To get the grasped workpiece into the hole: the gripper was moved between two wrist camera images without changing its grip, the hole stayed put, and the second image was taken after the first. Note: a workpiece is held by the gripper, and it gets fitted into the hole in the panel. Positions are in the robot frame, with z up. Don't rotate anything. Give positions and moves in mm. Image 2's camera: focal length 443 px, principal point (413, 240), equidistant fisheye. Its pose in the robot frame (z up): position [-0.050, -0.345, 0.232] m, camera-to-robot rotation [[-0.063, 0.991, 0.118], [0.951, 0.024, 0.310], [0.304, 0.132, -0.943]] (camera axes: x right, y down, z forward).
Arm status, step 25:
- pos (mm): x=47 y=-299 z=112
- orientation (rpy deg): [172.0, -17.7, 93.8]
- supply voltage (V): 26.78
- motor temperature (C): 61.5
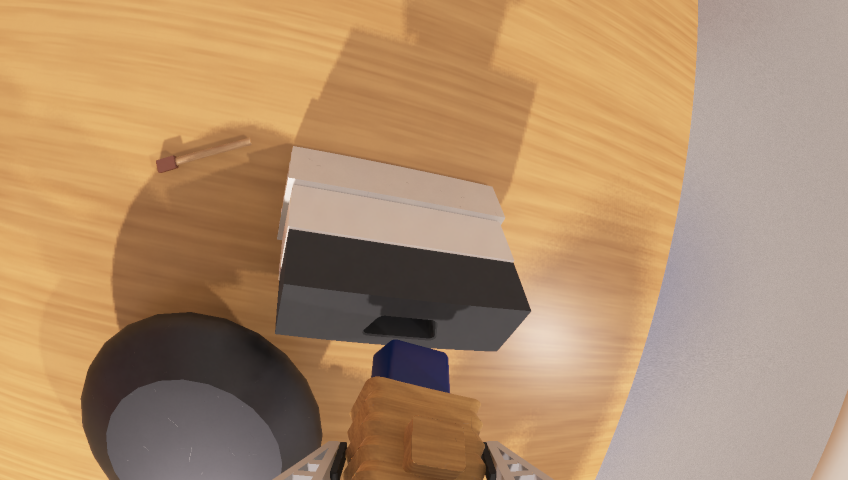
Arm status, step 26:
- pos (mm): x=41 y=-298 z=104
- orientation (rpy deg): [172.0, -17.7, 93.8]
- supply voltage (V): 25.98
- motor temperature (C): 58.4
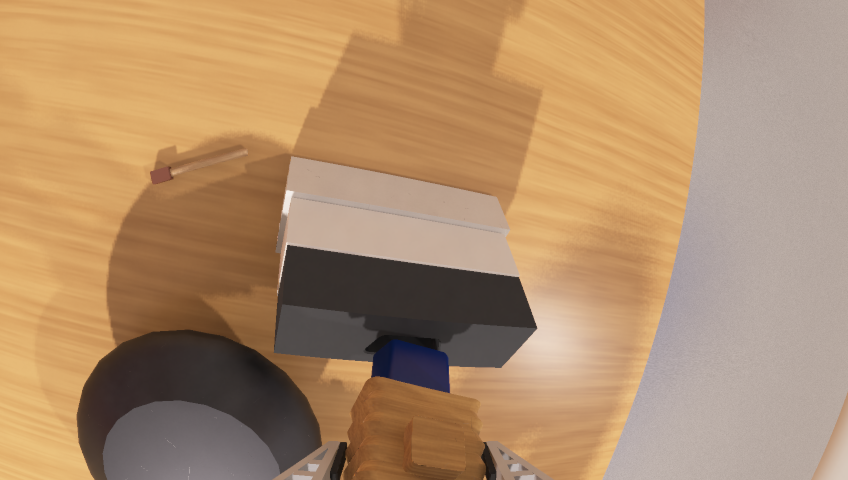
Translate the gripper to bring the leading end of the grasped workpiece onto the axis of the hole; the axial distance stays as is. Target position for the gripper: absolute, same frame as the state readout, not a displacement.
x=46 y=-299 z=100

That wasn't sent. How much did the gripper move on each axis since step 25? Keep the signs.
x=-6 y=1 z=-8

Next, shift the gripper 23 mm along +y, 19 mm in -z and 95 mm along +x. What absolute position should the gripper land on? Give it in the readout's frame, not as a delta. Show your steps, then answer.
Now at x=41 y=-298 z=104
Move by x=95 y=23 z=-19
x: 41 + 95 = 136
y: -298 + 23 = -275
z: 104 - 19 = 85
Answer: x=136 y=-275 z=85
